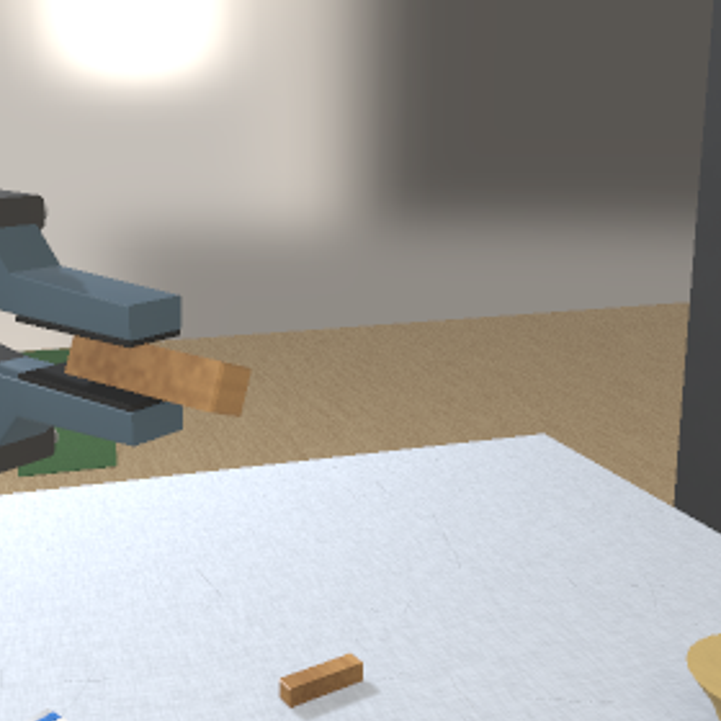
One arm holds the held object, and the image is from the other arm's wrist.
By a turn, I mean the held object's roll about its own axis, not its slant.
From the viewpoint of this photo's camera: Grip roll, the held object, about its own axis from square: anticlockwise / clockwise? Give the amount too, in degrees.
clockwise, 20°
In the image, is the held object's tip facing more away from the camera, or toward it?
toward
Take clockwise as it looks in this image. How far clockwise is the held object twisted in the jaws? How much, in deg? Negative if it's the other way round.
20
